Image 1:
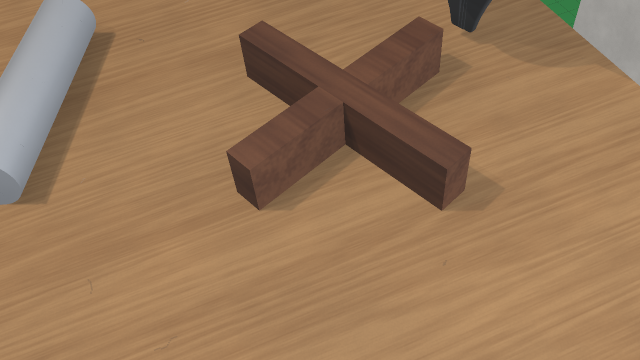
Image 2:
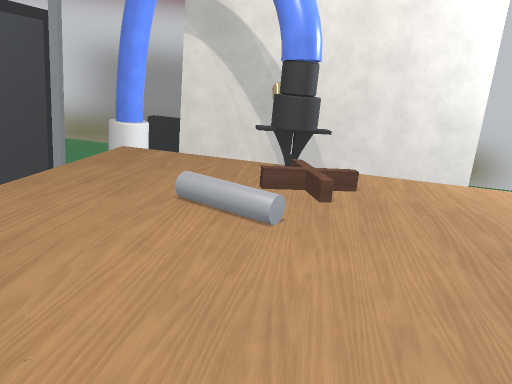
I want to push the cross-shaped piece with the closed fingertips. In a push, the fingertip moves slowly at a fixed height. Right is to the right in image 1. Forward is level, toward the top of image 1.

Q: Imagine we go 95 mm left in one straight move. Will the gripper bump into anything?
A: No
